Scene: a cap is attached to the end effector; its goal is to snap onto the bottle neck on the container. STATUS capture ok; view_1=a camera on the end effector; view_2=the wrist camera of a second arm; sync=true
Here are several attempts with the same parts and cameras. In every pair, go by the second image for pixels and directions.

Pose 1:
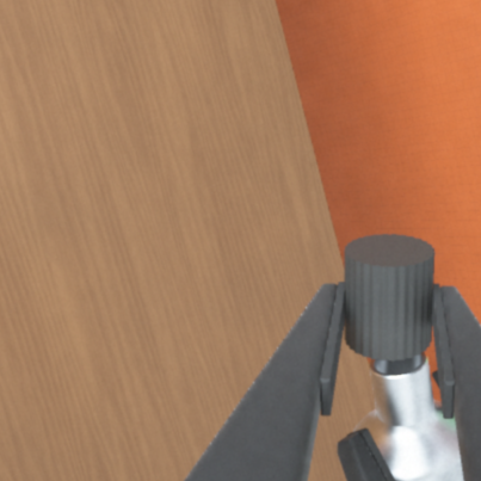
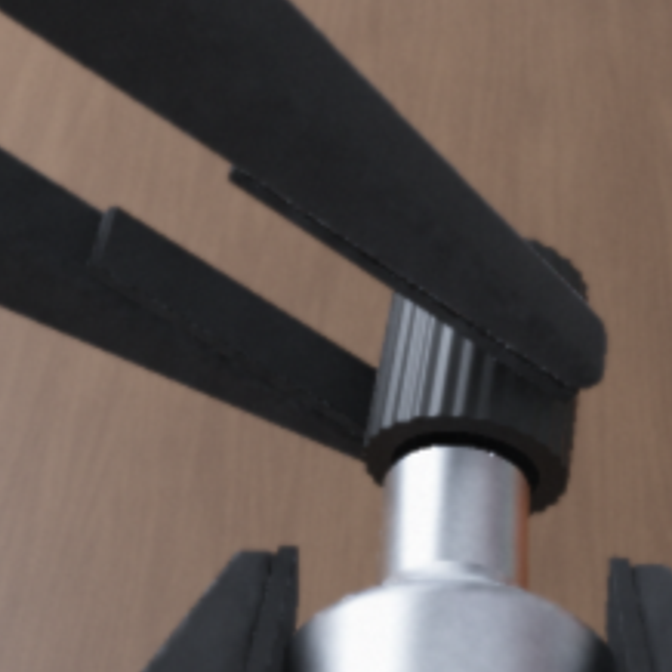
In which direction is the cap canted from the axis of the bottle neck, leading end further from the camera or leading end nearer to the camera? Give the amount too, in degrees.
Further, 7°
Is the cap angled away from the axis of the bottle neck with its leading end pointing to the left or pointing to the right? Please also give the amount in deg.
Left, 6°
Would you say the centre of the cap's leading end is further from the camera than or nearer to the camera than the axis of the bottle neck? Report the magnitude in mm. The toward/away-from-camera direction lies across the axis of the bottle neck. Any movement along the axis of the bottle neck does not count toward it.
Further, 3 mm
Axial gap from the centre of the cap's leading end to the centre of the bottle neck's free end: 4 mm

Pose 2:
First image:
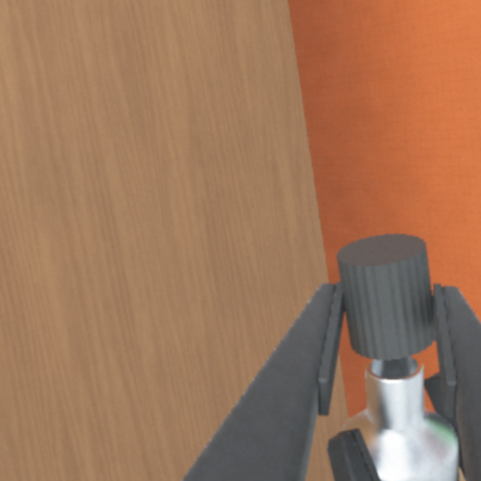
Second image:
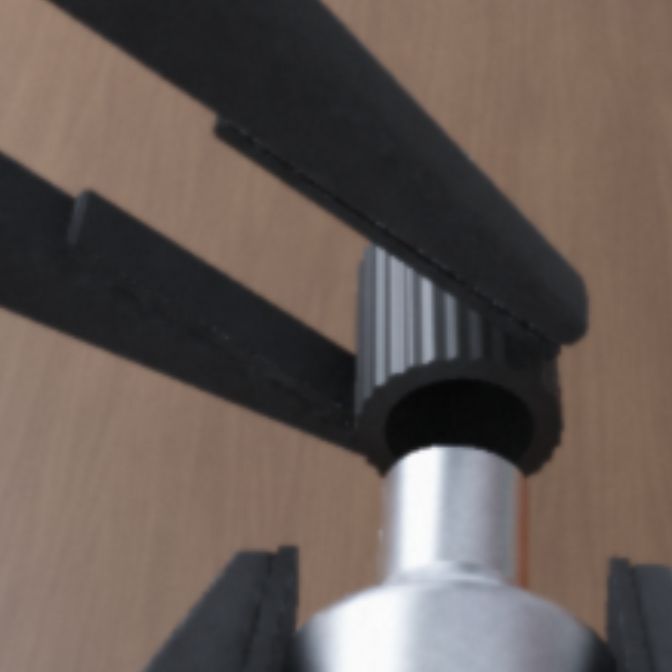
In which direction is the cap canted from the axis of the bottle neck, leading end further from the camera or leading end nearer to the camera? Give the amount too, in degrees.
Nearer, 4°
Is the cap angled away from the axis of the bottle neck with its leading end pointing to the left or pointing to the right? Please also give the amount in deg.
Right, 3°
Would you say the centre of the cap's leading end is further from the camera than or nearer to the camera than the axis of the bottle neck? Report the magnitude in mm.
0 mm
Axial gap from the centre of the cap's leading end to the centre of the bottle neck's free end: 6 mm

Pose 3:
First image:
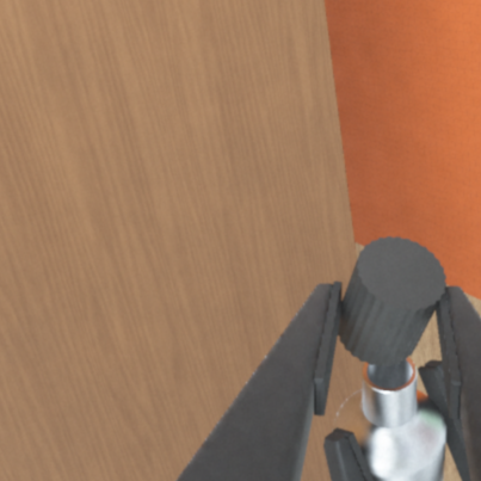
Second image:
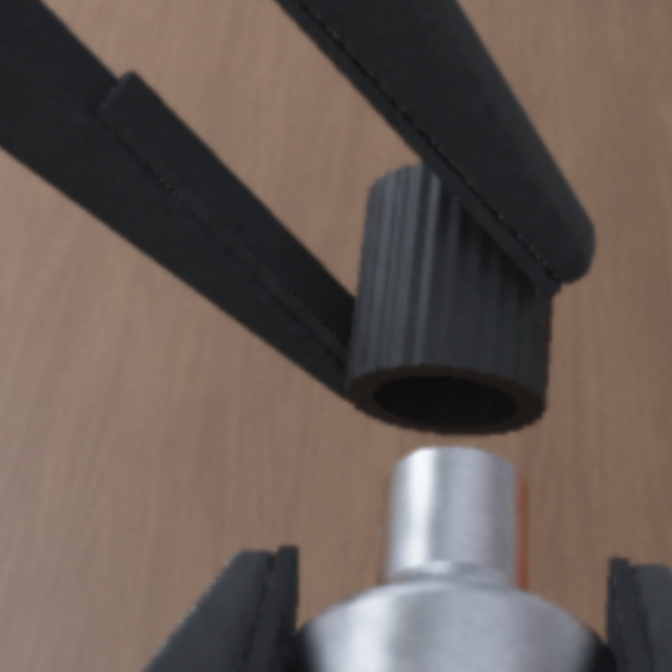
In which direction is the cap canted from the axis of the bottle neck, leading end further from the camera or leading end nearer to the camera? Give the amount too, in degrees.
Further, 19°
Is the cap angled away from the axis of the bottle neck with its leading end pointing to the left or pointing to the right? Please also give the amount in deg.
Left, 3°
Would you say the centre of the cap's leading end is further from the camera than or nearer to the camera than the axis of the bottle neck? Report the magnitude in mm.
Further, 3 mm
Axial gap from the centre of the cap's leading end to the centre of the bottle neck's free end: 11 mm
